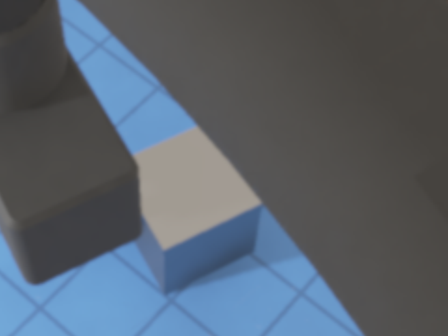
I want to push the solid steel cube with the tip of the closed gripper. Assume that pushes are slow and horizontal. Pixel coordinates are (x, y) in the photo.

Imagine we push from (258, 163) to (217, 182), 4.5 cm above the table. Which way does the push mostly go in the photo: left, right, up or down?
left

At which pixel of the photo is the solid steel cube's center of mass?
(186, 209)

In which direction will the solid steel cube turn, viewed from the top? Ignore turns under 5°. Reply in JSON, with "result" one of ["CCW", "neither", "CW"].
{"result": "neither"}
